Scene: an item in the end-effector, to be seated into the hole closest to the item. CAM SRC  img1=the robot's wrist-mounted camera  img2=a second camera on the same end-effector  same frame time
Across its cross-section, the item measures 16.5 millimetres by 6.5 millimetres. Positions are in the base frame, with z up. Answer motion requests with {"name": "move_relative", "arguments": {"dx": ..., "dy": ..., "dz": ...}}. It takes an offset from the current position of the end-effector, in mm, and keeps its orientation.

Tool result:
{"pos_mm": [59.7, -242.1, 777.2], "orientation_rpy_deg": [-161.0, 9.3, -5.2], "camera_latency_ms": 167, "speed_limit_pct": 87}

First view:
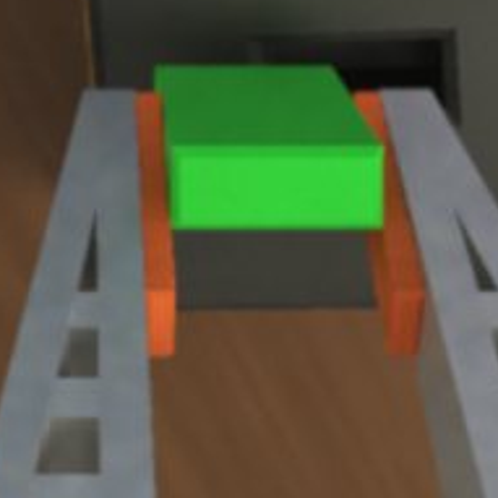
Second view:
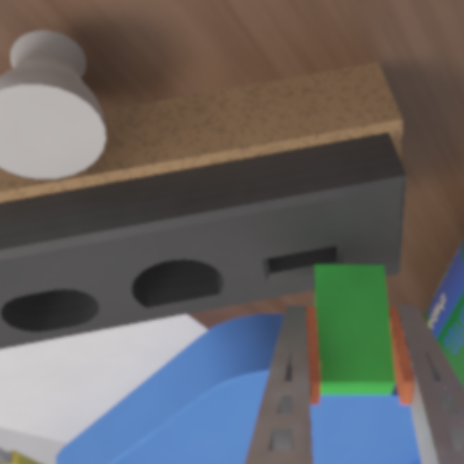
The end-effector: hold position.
{"name": "move_relative", "arguments": {"dx": 0.0, "dy": 0.0, "dz": 0.0}}
